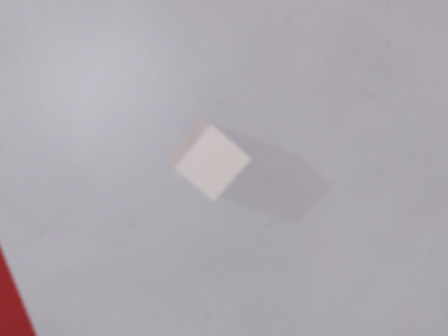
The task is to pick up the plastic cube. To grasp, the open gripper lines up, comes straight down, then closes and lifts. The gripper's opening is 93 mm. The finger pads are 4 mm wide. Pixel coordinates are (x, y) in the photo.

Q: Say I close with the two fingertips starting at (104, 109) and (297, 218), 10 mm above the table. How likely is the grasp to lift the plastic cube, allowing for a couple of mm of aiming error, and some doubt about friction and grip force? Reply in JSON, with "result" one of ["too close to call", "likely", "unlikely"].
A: {"result": "likely"}
